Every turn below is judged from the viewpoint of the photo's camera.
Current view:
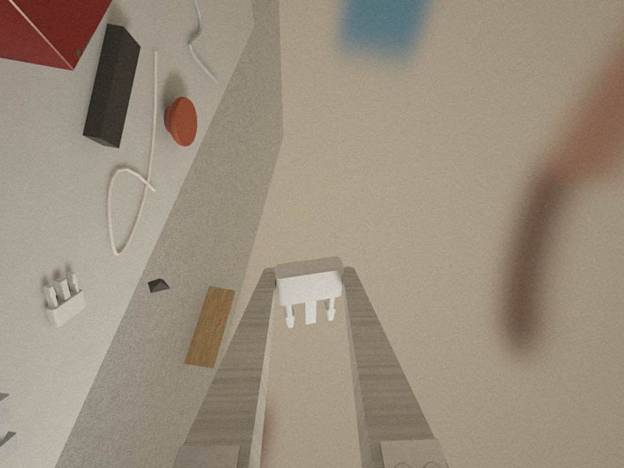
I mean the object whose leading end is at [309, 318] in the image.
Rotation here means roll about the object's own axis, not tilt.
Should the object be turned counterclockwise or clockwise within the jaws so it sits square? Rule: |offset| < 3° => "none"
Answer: Clockwise
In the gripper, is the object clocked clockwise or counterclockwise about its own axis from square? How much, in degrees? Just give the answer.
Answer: Counterclockwise, 10°
